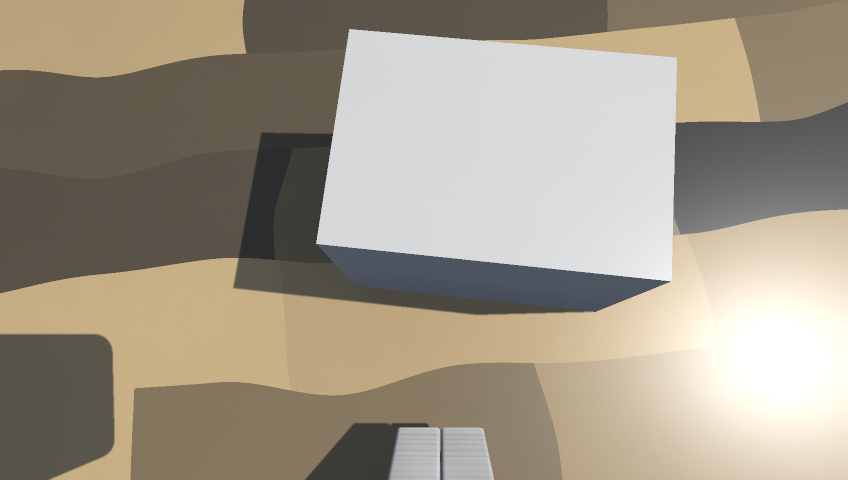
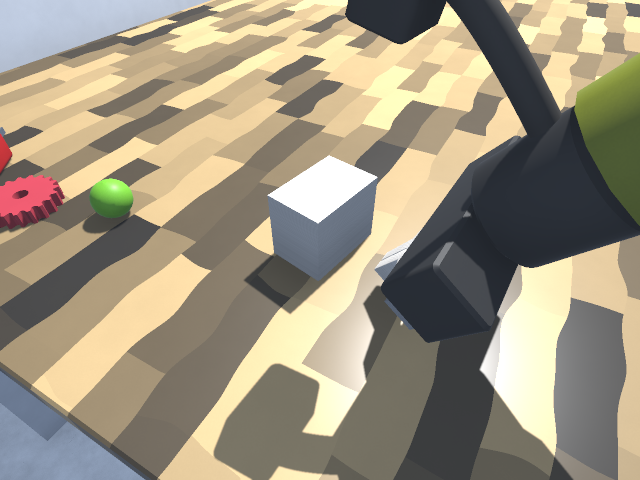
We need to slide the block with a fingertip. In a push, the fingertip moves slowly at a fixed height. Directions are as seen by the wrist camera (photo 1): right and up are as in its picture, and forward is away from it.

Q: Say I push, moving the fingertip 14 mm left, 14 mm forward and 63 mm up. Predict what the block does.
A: It slides, and turns clockwise by about 40° (seen from above).

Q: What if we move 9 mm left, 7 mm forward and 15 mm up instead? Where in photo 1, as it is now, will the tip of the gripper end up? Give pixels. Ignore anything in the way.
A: (401, 381)
